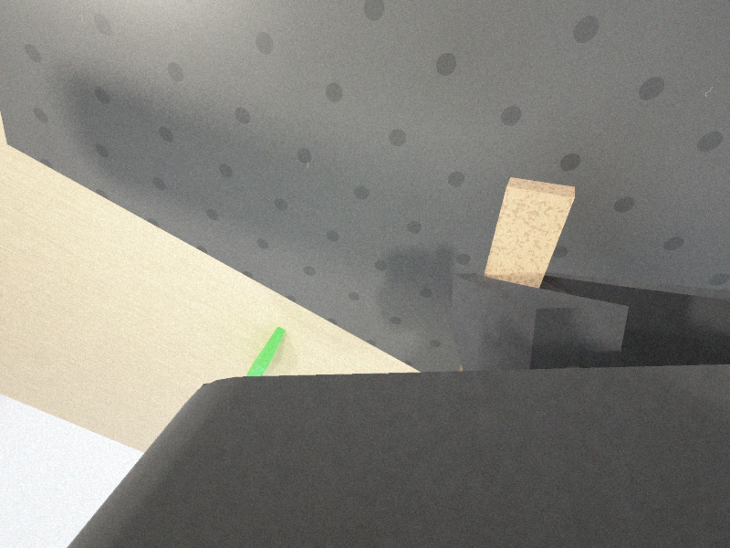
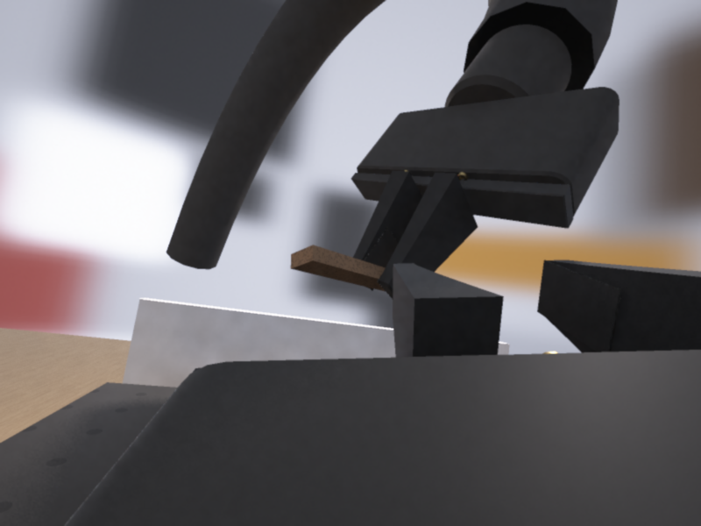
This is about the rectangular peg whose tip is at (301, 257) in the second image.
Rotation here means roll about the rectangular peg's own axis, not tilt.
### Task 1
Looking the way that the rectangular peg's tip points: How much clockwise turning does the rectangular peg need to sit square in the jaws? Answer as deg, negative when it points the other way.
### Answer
-28

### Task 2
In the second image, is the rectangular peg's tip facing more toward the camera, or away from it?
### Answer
Toward

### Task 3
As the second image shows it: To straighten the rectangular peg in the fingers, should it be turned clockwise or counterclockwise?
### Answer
Clockwise

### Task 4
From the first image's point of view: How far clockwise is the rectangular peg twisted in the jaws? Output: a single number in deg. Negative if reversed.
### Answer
28

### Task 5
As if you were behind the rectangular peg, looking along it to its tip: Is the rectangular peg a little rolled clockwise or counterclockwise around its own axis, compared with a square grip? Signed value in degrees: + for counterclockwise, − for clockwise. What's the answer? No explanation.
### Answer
-28
